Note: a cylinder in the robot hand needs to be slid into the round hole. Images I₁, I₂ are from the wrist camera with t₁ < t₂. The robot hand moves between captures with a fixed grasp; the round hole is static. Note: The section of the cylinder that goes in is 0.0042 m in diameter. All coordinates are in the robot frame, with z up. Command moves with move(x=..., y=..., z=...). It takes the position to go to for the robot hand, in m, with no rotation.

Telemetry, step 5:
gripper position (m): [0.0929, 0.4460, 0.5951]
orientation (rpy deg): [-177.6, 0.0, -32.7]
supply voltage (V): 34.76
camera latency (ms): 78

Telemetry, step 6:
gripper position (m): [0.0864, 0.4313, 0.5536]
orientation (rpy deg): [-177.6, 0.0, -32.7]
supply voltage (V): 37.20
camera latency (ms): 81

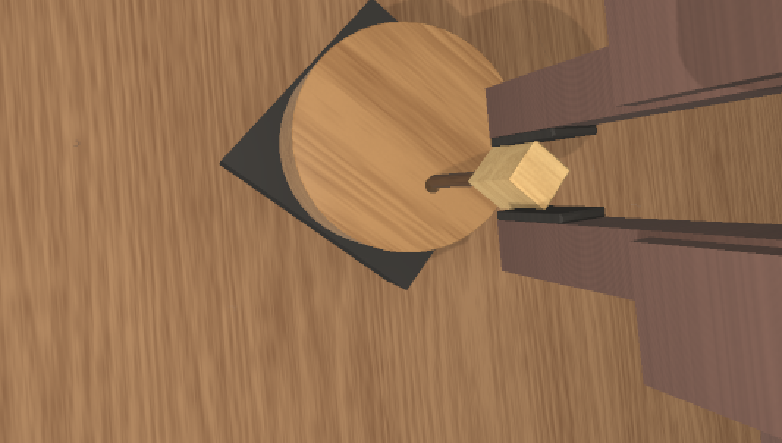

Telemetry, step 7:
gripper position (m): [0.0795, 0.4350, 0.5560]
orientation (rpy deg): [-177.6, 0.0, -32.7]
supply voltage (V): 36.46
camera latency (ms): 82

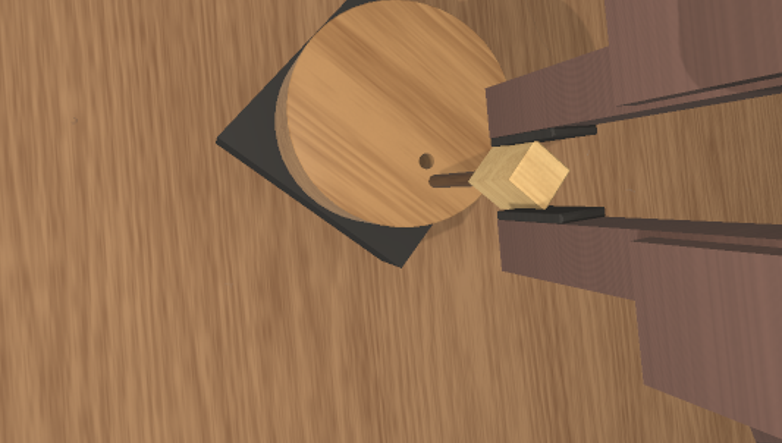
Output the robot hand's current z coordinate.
0.5560
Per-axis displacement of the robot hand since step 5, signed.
[-0.0134, -0.0110, -0.0391]
